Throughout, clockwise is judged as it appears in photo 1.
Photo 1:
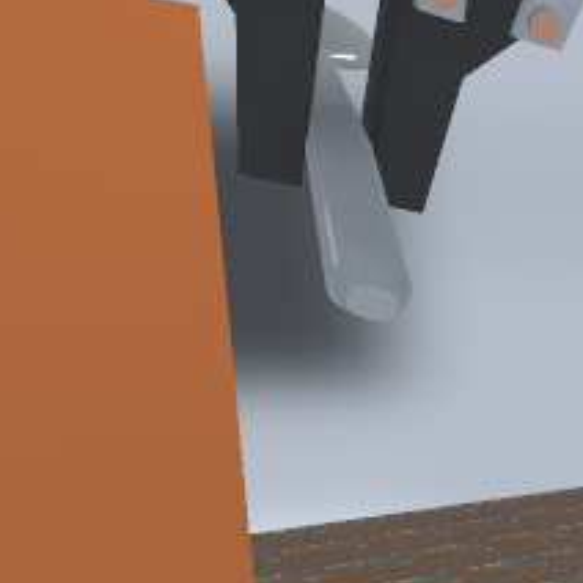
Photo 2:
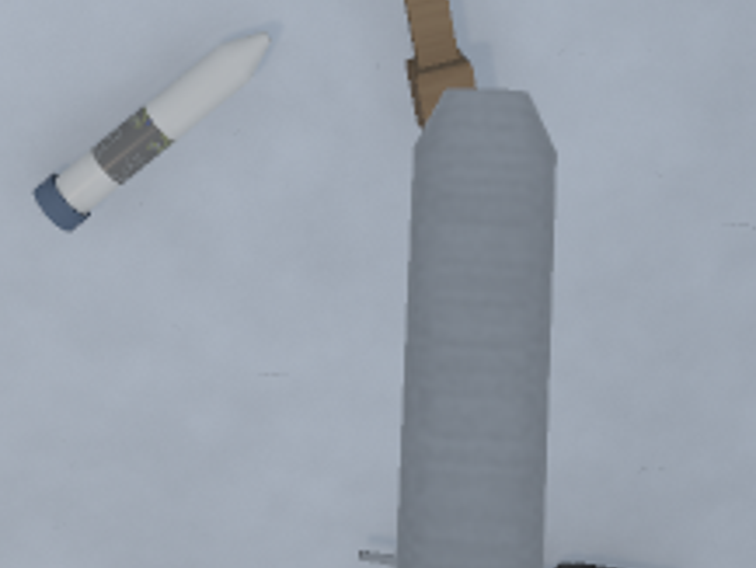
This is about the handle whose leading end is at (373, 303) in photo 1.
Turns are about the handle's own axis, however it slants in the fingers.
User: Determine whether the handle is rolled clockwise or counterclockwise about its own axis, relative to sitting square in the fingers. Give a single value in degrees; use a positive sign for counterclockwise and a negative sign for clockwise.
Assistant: -5

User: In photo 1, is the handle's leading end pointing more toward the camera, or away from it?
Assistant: toward

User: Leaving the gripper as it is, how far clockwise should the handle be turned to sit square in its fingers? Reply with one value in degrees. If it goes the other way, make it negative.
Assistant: -5
